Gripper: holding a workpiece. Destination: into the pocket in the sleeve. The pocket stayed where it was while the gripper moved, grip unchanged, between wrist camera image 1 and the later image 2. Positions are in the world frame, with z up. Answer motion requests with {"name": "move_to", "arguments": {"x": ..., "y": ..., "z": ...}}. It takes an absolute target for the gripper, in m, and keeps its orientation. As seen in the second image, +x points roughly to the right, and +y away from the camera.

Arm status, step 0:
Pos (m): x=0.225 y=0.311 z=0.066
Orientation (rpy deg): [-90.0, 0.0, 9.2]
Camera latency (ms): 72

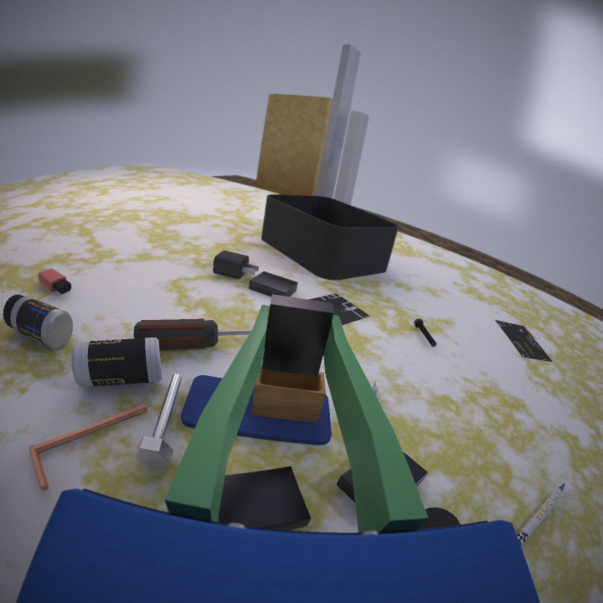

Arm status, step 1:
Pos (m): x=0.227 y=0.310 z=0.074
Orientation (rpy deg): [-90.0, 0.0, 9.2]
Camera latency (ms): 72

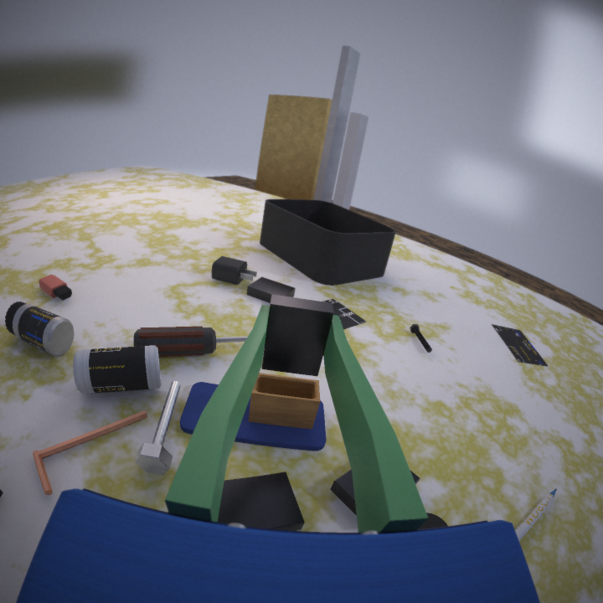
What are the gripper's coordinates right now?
x=0.227 y=0.310 z=0.074
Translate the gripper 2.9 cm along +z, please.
{"name": "move_to", "arguments": {"x": 0.227, "y": 0.310, "z": 0.103}}
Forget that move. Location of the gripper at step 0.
x=0.225 y=0.311 z=0.066
